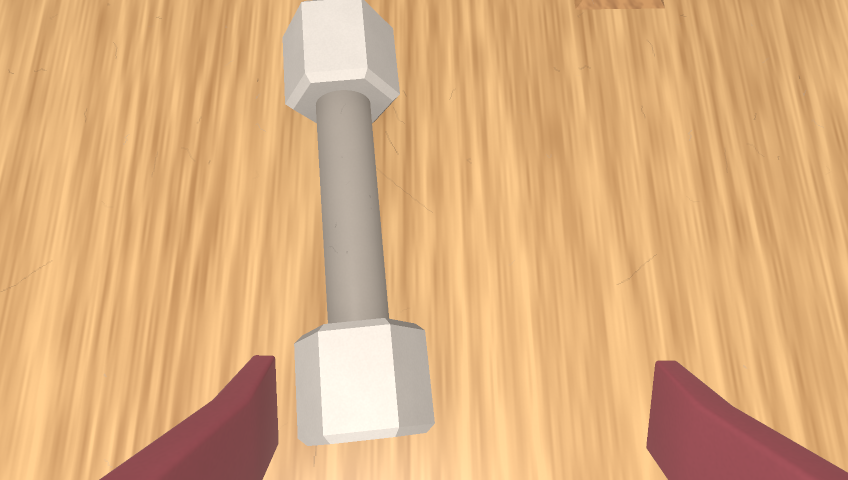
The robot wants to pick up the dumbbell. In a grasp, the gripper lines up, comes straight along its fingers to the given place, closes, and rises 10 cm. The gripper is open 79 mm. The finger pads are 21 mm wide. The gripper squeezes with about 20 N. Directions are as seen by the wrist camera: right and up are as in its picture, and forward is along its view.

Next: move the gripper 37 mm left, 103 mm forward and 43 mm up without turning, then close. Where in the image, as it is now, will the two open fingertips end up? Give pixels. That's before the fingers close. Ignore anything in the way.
(249, 216) and (453, 219)

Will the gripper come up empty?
Yes

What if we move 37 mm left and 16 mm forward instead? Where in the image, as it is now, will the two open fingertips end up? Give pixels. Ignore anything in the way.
(136, 383) and (469, 387)

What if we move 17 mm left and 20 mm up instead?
(194, 306) and (568, 312)

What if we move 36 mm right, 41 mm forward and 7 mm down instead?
(440, 385) and (720, 388)
